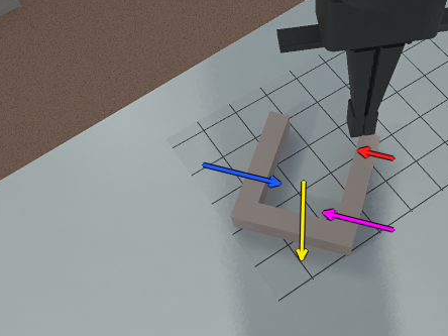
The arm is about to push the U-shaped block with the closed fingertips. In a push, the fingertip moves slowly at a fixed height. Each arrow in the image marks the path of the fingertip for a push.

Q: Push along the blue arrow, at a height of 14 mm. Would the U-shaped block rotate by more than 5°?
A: No.
